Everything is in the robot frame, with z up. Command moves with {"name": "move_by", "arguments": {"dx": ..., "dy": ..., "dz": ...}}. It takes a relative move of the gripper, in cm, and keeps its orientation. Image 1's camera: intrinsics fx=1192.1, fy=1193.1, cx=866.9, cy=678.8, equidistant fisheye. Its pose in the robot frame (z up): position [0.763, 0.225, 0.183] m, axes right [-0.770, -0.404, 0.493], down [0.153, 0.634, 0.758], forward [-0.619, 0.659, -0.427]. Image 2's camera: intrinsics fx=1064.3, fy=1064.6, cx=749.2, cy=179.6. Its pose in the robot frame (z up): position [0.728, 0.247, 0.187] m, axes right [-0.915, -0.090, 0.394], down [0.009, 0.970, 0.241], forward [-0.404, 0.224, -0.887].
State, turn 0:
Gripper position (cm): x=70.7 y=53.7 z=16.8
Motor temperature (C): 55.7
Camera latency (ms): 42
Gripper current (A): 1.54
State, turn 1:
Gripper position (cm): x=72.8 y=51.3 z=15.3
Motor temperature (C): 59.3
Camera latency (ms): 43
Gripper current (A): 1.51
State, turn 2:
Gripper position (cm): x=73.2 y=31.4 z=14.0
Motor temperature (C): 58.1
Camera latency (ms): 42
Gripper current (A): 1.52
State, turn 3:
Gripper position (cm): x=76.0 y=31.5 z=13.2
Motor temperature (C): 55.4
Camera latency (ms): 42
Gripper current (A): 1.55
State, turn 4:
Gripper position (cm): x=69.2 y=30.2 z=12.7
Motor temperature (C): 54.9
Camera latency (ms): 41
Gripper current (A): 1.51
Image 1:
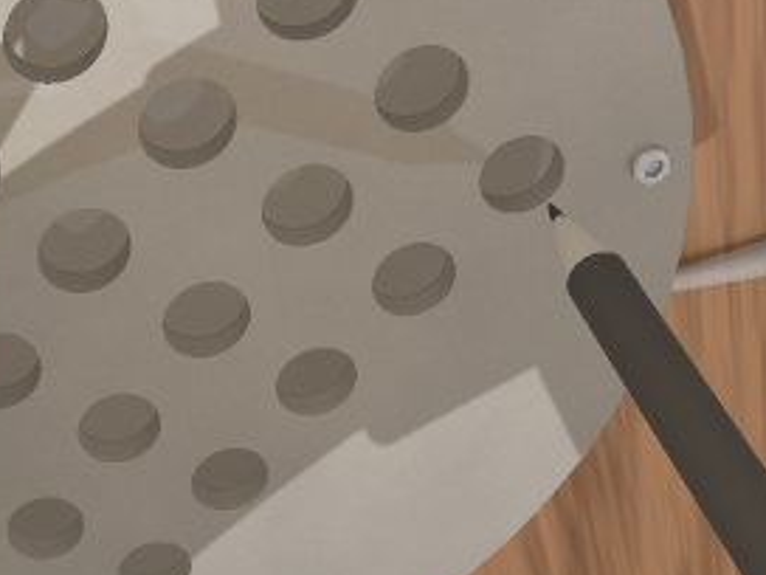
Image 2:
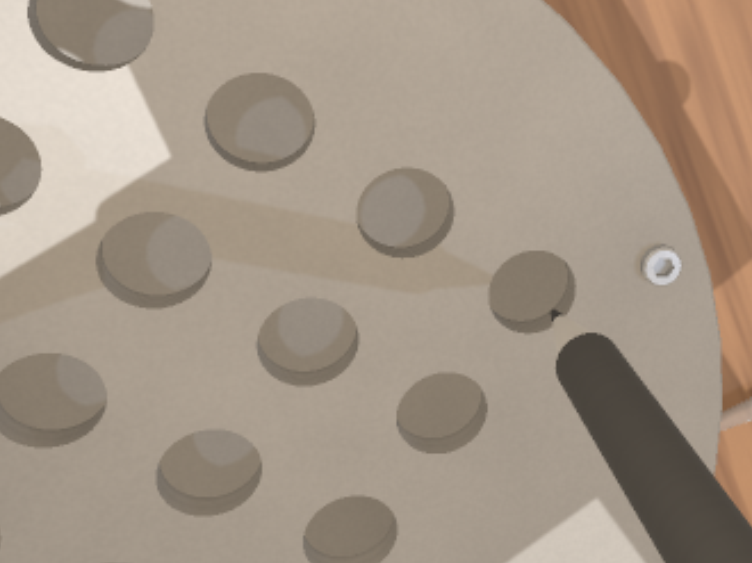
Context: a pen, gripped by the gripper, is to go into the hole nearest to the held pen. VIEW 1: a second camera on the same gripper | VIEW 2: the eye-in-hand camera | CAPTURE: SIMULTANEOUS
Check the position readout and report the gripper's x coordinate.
69.2 cm

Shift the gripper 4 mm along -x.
{"name": "move_by", "arguments": {"dx": -0.4, "dy": 0.0, "dz": 0.0}}

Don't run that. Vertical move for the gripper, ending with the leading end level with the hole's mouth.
{"name": "move_by", "arguments": {"dx": 0.0, "dy": 0.0, "dz": -1.0}}

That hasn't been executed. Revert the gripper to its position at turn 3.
{"name": "move_by", "arguments": {"dx": 6.8, "dy": 1.3, "dz": 0.5}}
